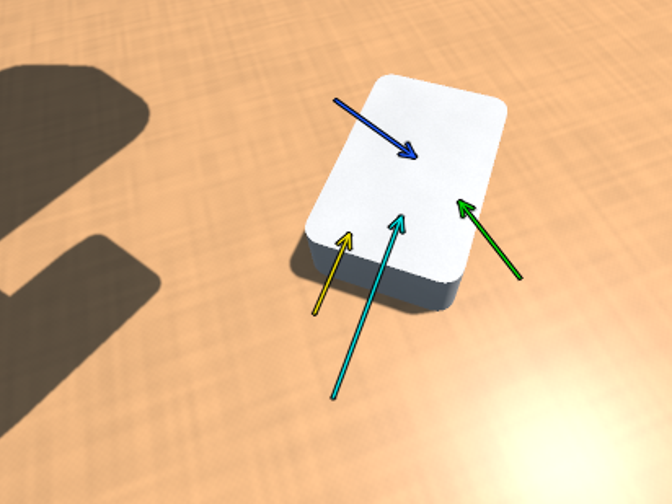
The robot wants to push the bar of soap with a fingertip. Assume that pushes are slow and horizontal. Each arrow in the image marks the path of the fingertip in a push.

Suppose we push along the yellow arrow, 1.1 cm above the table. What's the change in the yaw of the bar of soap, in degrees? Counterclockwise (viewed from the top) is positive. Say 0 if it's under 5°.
-12
